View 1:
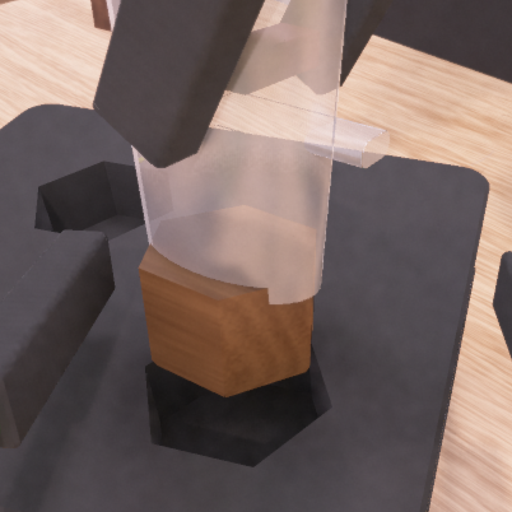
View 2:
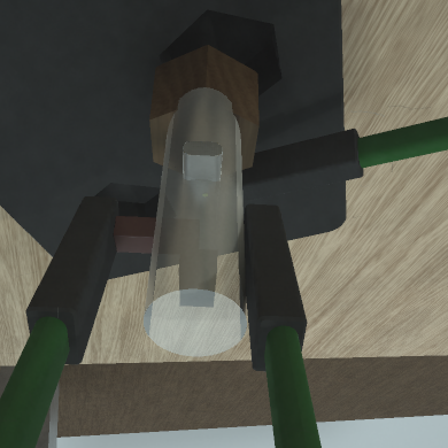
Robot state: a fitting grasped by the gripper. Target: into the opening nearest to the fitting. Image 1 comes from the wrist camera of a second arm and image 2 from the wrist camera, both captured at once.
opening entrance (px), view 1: (236, 386)
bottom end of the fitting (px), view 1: (237, 342)
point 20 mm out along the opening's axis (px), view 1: (224, 303)
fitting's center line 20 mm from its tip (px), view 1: (232, 245)
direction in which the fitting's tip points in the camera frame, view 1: [-0.07, 0.80, 0.59]
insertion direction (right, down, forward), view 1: [-0.03, 0.72, 0.69]
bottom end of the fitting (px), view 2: (206, 89)
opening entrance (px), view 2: (222, 67)
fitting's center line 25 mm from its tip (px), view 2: (202, 161)
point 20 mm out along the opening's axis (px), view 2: (231, 119)
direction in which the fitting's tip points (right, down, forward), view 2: [0.02, -0.88, 0.48]
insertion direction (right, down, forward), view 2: [-0.11, -0.86, 0.50]
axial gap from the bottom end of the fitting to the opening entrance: 5.2 mm
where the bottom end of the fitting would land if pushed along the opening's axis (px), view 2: (204, 77)
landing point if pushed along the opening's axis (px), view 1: (240, 362)

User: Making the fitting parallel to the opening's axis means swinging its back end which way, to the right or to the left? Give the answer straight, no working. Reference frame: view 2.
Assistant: right

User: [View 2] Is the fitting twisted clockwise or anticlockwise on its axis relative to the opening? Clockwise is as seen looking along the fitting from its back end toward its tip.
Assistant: clockwise

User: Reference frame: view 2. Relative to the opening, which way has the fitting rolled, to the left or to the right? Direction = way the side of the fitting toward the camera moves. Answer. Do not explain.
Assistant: right

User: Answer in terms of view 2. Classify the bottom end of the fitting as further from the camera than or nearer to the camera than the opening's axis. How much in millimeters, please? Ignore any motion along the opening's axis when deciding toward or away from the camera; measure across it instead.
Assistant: further, 2.1 mm

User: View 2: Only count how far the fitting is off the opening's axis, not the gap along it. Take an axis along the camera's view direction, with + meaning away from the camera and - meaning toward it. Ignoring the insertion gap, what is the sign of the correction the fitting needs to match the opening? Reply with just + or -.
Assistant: -

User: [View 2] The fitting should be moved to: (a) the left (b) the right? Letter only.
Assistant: b

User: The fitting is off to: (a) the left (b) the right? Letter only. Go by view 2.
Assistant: a
